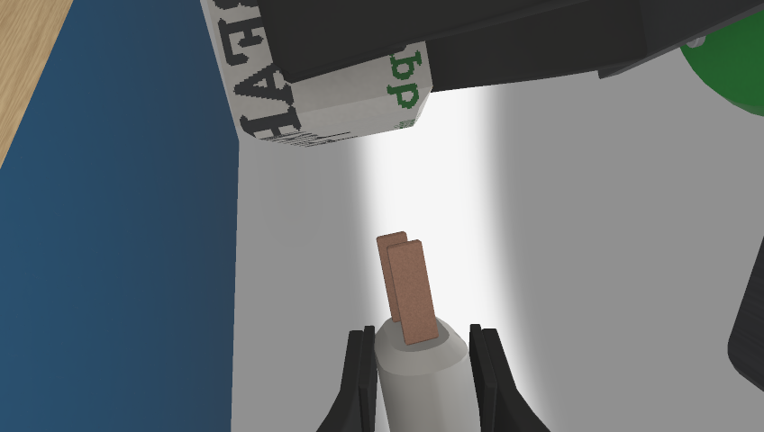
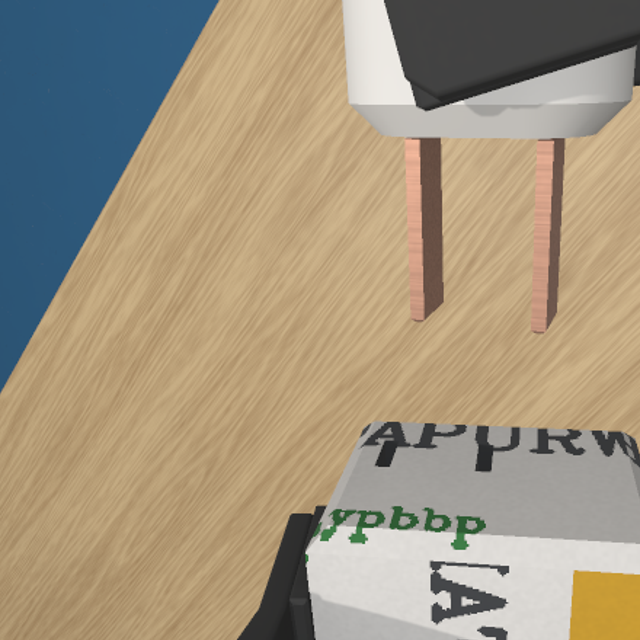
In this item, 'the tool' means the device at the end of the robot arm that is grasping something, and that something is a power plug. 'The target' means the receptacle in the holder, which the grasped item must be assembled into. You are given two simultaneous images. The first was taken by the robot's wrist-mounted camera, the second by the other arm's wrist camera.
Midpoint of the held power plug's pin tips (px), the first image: (396, 238)
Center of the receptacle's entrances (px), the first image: (338, 137)
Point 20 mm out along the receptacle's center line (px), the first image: (357, 231)
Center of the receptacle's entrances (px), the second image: (435, 455)
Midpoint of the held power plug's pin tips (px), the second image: (484, 319)
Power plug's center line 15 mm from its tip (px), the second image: (485, 173)
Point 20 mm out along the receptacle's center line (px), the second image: (432, 308)
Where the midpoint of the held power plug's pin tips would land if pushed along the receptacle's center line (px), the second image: (483, 493)
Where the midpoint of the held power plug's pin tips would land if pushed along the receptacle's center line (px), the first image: (375, 127)
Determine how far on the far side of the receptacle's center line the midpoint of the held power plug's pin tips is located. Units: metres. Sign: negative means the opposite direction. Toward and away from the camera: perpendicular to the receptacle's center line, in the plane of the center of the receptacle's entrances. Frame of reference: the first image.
-0.0074
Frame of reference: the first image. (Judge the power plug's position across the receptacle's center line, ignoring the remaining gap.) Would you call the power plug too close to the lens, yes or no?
Yes
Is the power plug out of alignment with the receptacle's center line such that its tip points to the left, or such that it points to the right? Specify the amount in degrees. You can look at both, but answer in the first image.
0.0°
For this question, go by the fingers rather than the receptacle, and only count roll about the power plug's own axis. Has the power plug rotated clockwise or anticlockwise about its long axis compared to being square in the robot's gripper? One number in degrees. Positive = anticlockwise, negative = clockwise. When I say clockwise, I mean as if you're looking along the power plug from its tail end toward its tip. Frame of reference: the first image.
-11.7
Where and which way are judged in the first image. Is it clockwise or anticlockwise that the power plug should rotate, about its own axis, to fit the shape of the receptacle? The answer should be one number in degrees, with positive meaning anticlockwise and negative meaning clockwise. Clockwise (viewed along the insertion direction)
11.8
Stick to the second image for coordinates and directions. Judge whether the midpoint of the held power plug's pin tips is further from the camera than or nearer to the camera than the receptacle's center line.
Nearer
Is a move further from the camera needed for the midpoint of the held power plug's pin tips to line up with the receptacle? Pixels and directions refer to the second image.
Yes
